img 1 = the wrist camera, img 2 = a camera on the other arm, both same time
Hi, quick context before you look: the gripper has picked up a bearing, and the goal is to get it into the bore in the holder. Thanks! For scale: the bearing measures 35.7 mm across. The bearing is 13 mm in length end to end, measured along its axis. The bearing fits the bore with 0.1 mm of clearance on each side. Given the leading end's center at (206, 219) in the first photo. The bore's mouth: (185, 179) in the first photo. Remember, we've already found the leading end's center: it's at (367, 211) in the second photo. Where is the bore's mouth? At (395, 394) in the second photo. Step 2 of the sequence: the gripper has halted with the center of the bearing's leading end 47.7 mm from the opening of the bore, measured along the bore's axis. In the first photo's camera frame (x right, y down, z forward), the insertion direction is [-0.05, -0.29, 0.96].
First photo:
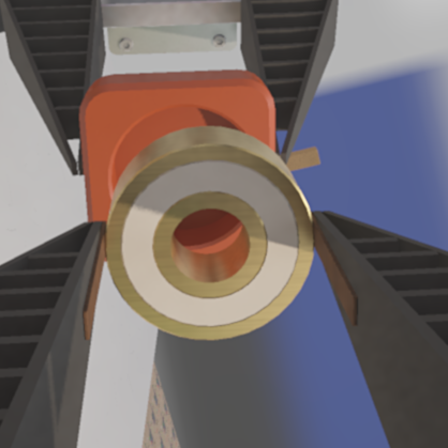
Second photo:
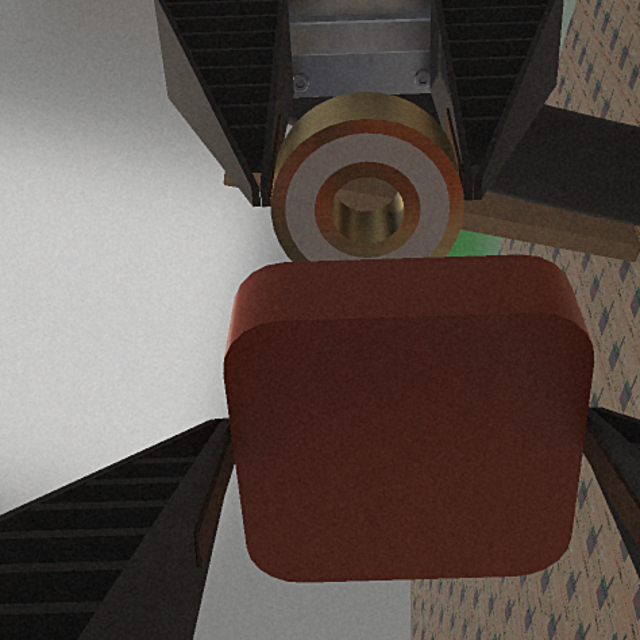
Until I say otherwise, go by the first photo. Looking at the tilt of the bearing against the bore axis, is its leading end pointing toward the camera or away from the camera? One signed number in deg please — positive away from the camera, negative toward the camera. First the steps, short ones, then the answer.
Leading end at (206, 219)
10 mm back along its center line: (209, 239)
If it were straight, that would be at (209, 239)
The difference has a component of 0.0 px toward the camera
At about 5.39 px/mm, that's 0.0 / 5.39 = 0.0 mm
Its tail end leans asin(0.0 / 10) = 0° that way
=> 0
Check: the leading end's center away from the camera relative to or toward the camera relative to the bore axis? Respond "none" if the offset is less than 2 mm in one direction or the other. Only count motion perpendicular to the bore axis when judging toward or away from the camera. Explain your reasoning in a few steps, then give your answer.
The first photo: leading end at (206, 219), bore at (185, 179)
The second photo: leading end at (367, 211), bore at (395, 394)
Let g be the gap along the axis, d the offset away from the first photo's camera, and s the offset to the right in the first photo
s ≈ 3.5 mm
In the first photo it looks 7.8 mm out along the axis: 0.29 g + 0.96 d - 0.03 s = 7.8
In the second photo it looks 34.0 mm out along the axis: 0.61 g - 0.79 d + 0.09 s = 34.0
Solving: g = 47.4 mm, d = -6.1 mm
=> Toward
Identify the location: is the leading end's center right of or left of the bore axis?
Right
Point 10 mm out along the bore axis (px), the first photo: (186, 191)
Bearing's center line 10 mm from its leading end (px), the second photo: (366, 187)
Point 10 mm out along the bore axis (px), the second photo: (392, 355)
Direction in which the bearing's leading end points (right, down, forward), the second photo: [0.01, 0.58, -0.81]
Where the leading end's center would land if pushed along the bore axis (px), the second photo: (373, 360)
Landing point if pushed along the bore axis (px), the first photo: (196, 154)
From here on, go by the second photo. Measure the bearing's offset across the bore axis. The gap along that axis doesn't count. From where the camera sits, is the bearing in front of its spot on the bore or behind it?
in front
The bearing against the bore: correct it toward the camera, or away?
away
